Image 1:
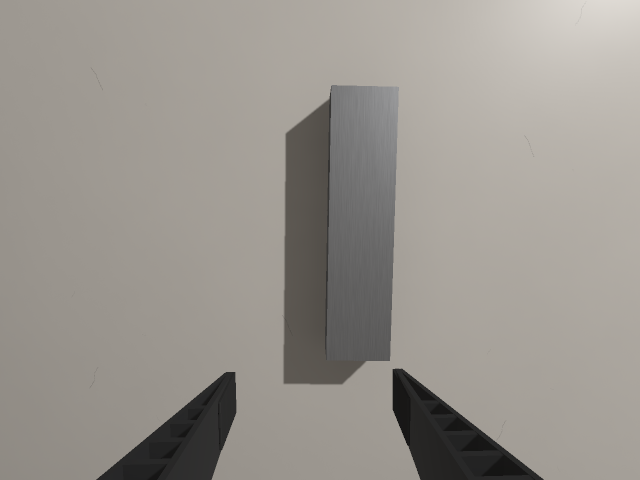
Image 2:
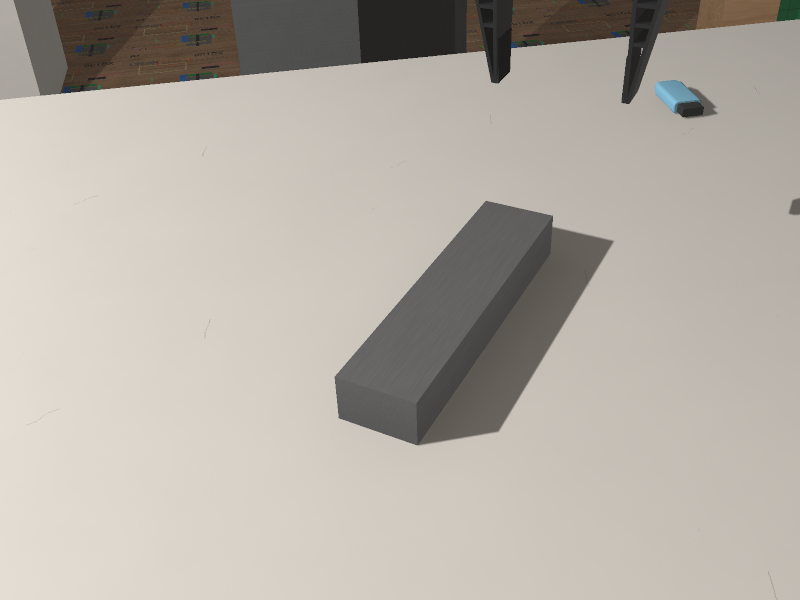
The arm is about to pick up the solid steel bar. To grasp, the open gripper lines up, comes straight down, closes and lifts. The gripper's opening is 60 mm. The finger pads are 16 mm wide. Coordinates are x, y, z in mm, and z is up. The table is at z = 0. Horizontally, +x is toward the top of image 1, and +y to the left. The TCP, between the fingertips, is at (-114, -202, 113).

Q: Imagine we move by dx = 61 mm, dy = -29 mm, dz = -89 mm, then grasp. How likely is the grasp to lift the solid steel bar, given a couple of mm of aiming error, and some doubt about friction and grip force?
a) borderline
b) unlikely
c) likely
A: a

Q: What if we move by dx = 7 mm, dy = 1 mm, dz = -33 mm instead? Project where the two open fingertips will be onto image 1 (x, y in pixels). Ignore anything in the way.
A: (249, 342) and (375, 340)

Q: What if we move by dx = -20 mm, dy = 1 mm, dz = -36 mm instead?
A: (251, 394) and (374, 392)

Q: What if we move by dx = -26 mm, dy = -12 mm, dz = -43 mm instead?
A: (277, 398) and (394, 396)

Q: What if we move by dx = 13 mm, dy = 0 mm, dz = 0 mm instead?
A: (235, 358) and (392, 355)
